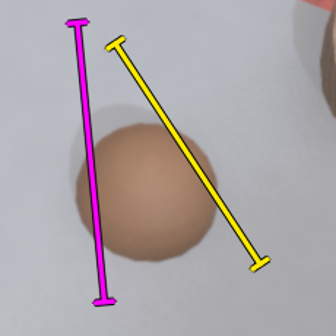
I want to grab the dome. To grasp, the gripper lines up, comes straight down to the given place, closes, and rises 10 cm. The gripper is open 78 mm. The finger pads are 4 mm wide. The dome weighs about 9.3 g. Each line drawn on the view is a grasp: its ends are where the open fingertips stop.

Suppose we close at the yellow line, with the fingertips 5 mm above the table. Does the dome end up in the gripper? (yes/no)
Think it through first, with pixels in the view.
Open fingertips: (115, 43) and (260, 264)
Way in: clear.
The fingers overlap it by 10 mm from their tips.
They meet a corner or a slope.
That's too steep for friction to hold.
Answer: no
